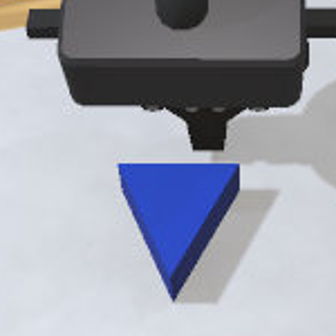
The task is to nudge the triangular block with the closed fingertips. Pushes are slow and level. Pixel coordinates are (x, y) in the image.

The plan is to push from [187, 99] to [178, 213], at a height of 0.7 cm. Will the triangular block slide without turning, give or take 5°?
Yes
